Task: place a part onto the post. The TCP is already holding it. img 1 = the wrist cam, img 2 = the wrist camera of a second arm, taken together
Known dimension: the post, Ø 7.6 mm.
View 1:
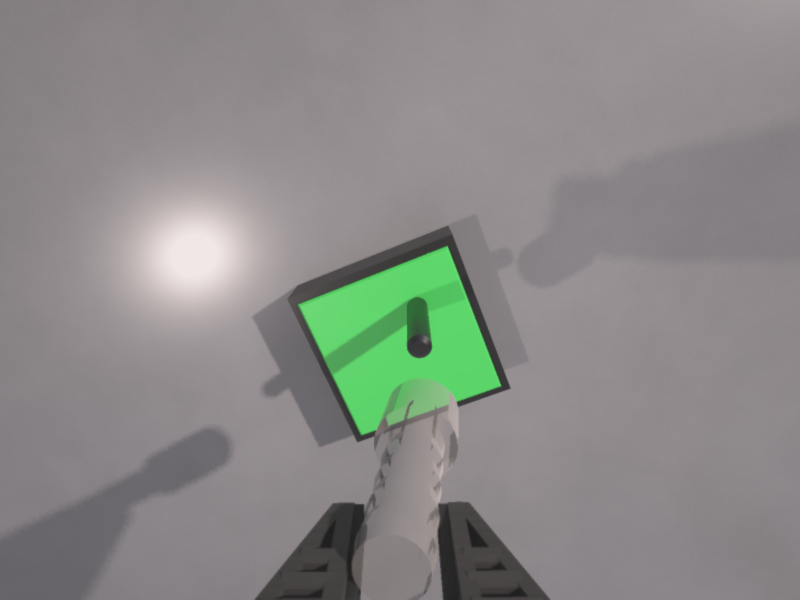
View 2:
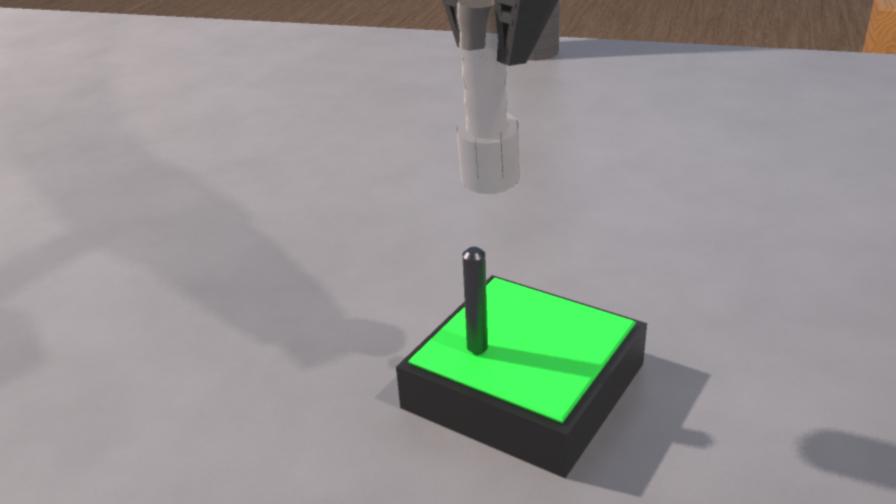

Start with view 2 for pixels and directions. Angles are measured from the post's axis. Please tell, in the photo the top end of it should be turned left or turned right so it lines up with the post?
right
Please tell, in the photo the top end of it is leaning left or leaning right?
left
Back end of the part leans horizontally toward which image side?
Left
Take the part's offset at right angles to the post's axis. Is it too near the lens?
No
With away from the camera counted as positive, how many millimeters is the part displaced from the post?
4.6 mm
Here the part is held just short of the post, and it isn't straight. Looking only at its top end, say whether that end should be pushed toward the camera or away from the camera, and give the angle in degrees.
Away from the camera, 8.6°
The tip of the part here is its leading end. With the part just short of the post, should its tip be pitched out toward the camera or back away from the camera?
Out toward the camera
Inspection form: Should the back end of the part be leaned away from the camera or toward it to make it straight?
The back end should be leaned 8.6° away from the camera.
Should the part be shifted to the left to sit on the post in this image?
Yes
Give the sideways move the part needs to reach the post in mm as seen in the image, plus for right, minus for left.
-6.1 mm
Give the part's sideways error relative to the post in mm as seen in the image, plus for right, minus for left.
+6.1 mm
